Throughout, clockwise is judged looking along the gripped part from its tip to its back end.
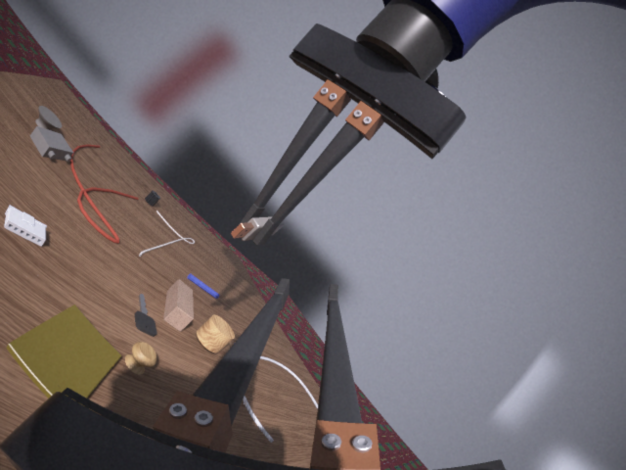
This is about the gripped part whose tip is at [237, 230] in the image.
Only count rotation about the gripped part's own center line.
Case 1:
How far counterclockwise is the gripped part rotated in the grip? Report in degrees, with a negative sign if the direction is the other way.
-12.6
